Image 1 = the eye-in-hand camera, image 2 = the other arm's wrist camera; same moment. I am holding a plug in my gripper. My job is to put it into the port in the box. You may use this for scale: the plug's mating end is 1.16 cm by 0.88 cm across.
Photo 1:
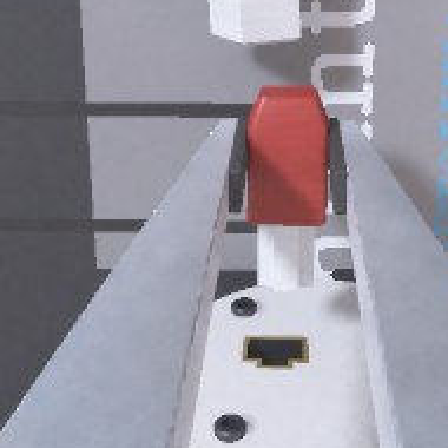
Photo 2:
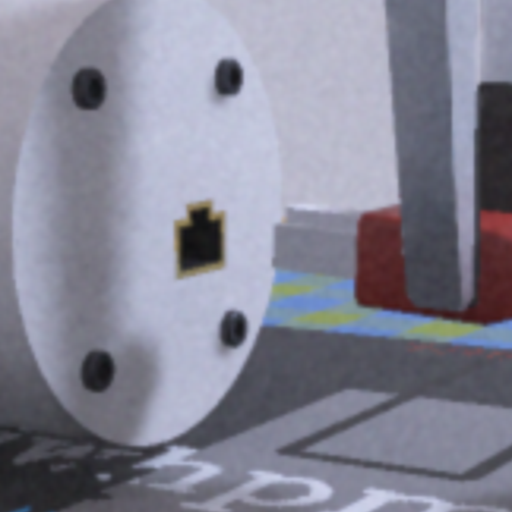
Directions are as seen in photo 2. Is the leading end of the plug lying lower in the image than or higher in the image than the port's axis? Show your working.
Leading end at (292, 240), port at (200, 244)
Gap along the axis ≈ 18.1 mm
Pushed straight in, it lands at (192, 234)
Its miss has a component of 9.9 px toward the top of the picture
Scale that way ≈ 6.32 px/mm
Offset = 9.9 / 6.32 = 1.6 mm
So: Higher
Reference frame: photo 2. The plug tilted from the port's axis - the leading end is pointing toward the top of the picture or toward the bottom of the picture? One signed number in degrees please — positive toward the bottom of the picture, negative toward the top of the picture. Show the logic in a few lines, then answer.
Leading end at (292, 240)
30 mm back along its center line: (474, 265)
If it were straight, that would be at (475, 253)
The difference has a component of 12.4 px toward the bottom of the picture
At about 7.05 px/mm, that's 12.4 / 7.05 = 1.8 mm
Its back end leans asin(1.8 / 30) = 3° that way, so its leading end points toward the top of the picture
So: -3
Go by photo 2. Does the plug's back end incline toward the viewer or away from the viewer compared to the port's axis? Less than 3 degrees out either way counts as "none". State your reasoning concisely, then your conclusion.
If it were straight, the plug would be seen about 59° from end-on
It's seen about 60° from end-on
Its back end leans 60 - 59 = 1° away from the viewer, so its leading end points toward the viewer
So: none
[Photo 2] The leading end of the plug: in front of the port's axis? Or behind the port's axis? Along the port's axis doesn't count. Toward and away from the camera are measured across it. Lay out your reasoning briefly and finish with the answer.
Photo 2: leading end at (292, 240), port at (200, 244)
Photo 1: leading end at (285, 279), port at (275, 348)
Let g be the gap along the axis, d the offset away from photo 2's camera, and s the offset downward in photo 2
s ≈ -1.6 mm
In photo 2 it looks 13.7 mm out along the axis: 0.83 g + 0.55 d = 13.7
In photo 1 it looks 2.1 mm across the axis (right is positive): -0.98 d + 0.19 s = 2.1
Solving: g = 18.1 mm, d = -2.5 mm
So: In front
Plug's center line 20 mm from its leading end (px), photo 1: (287, 190)
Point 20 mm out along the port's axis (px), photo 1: (276, 267)
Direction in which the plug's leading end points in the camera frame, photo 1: [-0.02, 0.98, 0.19]
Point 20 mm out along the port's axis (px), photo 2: (310, 252)
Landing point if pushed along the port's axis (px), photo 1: (284, 354)
